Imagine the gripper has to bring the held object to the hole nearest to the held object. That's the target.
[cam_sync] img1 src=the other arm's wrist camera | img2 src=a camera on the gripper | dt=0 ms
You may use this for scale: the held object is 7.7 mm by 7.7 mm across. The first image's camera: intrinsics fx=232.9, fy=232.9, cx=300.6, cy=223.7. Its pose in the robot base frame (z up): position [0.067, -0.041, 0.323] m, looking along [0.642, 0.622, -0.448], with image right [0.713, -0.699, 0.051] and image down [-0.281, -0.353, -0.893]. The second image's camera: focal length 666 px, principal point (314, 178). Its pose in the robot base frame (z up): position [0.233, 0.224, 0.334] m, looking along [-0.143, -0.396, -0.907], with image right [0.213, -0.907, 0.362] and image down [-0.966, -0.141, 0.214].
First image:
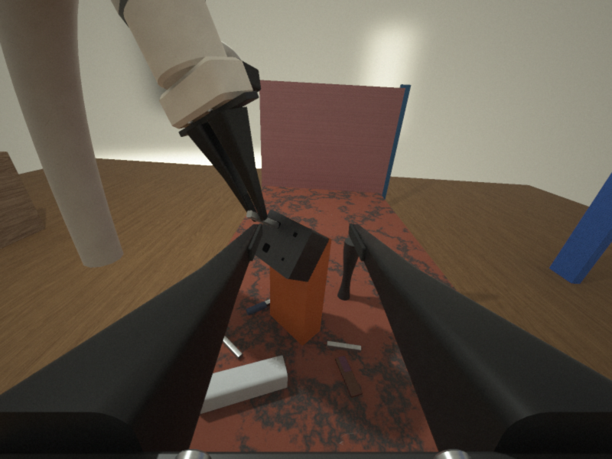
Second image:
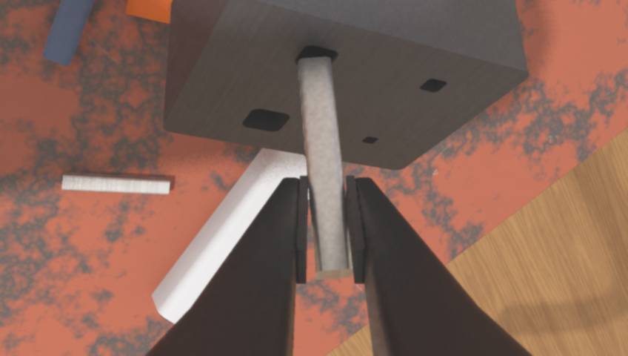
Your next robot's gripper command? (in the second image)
Tilt the held object's back end 2.9° left, pivoting on its tip. Turn it 24.9° clockwise, as seen from its back end. Shift the held object 1.0 mm to the near side. Then guide it straight in.
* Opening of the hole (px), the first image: (277, 224)
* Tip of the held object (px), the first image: (276, 225)
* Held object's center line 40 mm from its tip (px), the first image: (255, 216)
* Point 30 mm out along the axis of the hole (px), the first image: (261, 217)
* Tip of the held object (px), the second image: (314, 66)
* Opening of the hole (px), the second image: (316, 58)
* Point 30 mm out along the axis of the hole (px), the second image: (320, 175)
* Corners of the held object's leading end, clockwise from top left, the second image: (297, 58), (331, 56), (330, 73), (298, 76)
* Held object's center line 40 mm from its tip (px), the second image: (330, 228)
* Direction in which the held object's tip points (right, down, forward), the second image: [-0.08, -0.92, 0.37]
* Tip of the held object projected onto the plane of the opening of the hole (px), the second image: (314, 60)
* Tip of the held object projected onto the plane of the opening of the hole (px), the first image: (277, 225)
